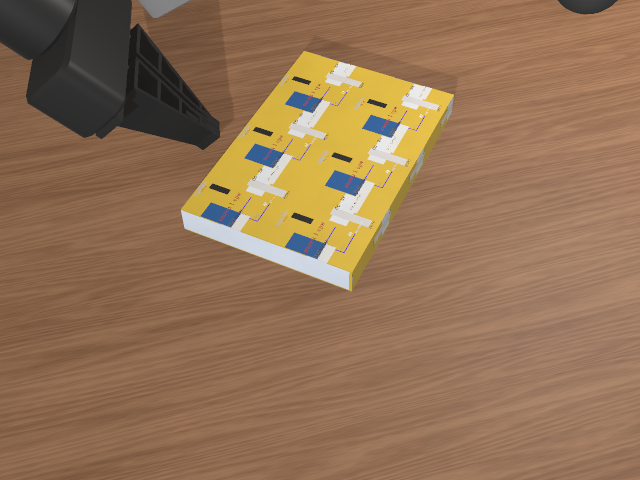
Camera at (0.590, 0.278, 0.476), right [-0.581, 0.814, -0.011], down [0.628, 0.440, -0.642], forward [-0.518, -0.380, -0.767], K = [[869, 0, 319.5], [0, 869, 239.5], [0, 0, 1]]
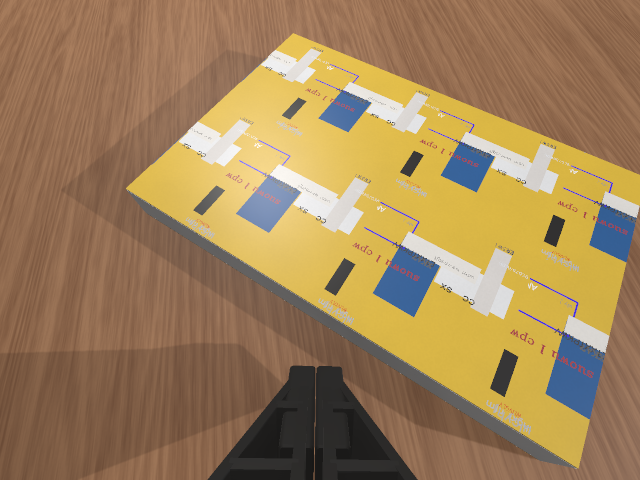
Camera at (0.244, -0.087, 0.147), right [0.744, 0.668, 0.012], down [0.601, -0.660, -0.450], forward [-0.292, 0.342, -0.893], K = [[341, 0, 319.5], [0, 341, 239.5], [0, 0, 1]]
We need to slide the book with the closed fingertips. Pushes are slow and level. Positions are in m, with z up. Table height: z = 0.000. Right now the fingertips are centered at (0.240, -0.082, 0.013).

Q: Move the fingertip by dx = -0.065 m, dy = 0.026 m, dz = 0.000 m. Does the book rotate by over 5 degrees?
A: Yes

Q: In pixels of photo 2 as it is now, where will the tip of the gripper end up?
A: (246, 234)

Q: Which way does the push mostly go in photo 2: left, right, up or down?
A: up

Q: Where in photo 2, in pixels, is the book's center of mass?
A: (386, 196)

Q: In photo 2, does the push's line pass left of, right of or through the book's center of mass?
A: Left of it
